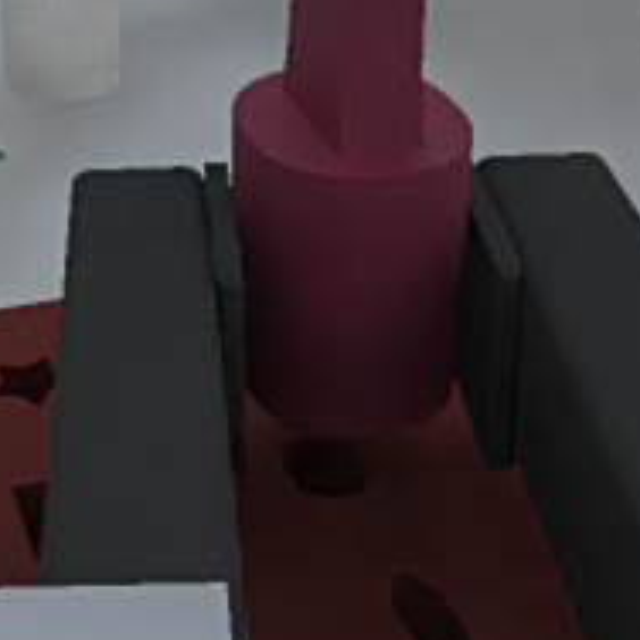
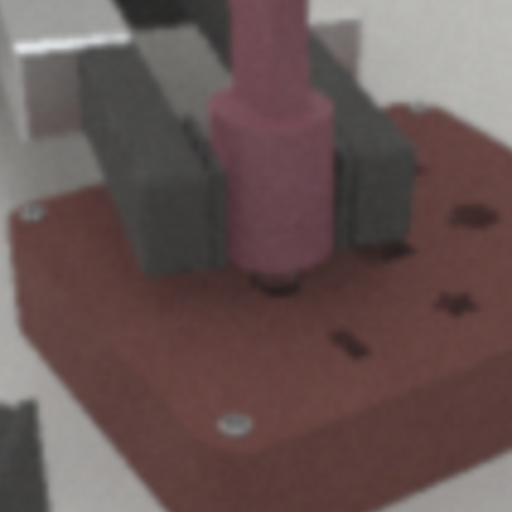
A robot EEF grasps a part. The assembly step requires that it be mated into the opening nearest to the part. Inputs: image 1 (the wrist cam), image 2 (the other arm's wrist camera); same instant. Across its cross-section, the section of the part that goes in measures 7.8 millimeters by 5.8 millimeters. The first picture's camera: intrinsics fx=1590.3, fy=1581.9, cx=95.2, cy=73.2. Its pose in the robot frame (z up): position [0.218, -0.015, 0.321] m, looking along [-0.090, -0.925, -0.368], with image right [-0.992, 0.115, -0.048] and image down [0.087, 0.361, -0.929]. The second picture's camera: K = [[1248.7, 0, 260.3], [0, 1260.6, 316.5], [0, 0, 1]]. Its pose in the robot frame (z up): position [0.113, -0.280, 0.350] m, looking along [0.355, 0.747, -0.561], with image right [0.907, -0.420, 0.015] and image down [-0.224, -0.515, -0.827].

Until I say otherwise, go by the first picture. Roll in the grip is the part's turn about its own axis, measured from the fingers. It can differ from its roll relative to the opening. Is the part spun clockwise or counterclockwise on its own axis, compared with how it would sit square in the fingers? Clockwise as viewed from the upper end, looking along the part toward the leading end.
Counterclockwise

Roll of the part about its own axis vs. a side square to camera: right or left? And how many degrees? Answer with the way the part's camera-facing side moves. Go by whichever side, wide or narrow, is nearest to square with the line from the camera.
Right, 22.8°

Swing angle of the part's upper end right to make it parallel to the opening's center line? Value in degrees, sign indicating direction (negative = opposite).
-1.4

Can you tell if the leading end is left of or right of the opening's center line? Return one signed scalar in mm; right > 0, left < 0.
1.0

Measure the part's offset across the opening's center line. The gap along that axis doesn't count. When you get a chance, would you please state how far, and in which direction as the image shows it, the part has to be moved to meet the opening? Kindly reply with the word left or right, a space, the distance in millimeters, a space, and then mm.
left 1.0 mm

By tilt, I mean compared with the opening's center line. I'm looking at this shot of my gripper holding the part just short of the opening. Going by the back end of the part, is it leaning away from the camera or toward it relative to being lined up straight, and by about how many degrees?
Toward the camera, 3.4°

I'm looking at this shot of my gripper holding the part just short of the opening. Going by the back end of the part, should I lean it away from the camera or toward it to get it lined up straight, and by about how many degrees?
Away from the camera, 3.4°

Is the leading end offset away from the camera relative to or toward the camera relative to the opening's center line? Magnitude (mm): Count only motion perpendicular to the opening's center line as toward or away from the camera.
Away, 2.2 mm

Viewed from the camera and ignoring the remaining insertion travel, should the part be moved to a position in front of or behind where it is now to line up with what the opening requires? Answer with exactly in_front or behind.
in_front
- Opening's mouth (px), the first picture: [325, 462]
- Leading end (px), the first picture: [337, 421]
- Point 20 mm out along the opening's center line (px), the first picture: [327, 252]
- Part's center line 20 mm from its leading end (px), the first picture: [346, 218]
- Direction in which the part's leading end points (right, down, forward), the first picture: [0.03, 0.90, 0.42]
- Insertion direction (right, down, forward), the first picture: [0.05, 0.93, 0.37]
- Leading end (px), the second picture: [273, 275]
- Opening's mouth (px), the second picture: [276, 281]
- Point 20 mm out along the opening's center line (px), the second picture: [279, 172]
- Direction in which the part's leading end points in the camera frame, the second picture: [0.02, 0.86, 0.52]
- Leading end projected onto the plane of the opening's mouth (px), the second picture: [272, 289]
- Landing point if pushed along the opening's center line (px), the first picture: [337, 447]
